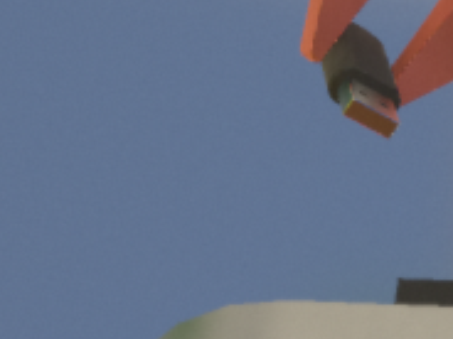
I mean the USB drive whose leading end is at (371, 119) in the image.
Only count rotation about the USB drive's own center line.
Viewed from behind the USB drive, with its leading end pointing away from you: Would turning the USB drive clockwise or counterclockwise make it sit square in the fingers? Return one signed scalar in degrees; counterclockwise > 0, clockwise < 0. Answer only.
12
